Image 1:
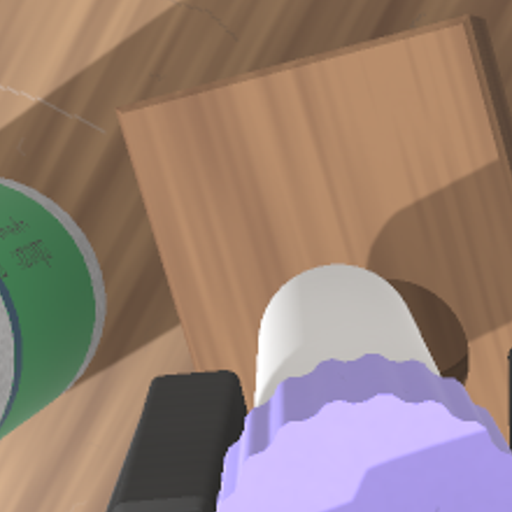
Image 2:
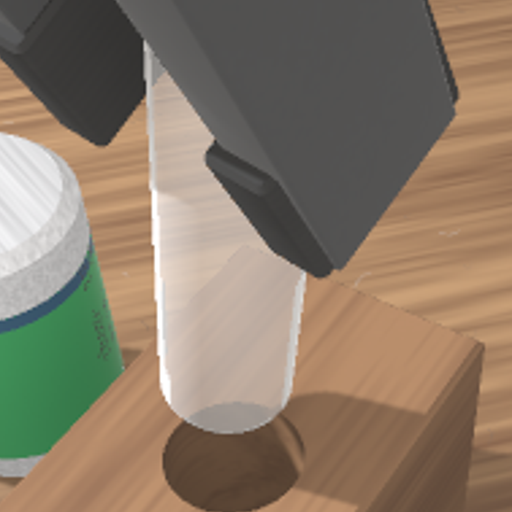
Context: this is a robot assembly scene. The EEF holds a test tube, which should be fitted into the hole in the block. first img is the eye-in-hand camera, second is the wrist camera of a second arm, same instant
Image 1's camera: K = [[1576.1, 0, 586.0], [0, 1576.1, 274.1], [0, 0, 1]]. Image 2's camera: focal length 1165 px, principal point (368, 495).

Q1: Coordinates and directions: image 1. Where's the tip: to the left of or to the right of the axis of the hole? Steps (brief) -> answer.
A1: Tip at (337, 338), hole at (388, 359)
Gap along the axis ≈ 7.1 mm
Pushed straight in, it lands at (346, 325)
Its miss has a component of 41.3 px left
Scale that way ≈ 9.56 px/mm
Offset = 41.3 / 9.56 = 4.3 mm
Final answer: left

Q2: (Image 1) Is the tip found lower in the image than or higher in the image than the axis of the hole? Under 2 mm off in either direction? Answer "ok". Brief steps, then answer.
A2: Tip at (337, 338), hole at (388, 359)
Gap along the axis ≈ 7.1 mm
Pushed straight in, it lands at (346, 325)
Its miss has a component of 33.3 px toward the top of the picture
Scale that way ≈ 9.38 px/mm
Offset = 33.3 / 9.38 = 3.6 mm
Final answer: higher

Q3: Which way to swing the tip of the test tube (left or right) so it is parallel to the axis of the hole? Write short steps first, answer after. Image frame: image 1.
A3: Tip at (337, 338)
50 mm back along its center line: (363, 471)
If it were straight, that would be at (236, 475)
The difference has a component of 125.3 px right
At about 14.51 px/mm, that's 125.3 / 14.51 = 8.6 mm
Its rear end leans asin(8.6 / 50) = 10° that way, so its tip points left
Final answer: right

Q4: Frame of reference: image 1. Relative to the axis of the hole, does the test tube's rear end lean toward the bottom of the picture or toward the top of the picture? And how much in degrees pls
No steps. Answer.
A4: 0 degrees
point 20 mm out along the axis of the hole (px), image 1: (365, 402)
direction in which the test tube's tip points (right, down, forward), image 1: [-0.19, -0.14, 0.97]
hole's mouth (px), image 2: (233, 456)
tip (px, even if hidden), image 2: (226, 382)
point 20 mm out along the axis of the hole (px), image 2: (216, 341)
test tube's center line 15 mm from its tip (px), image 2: (229, 304)
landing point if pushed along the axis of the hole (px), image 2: (232, 420)
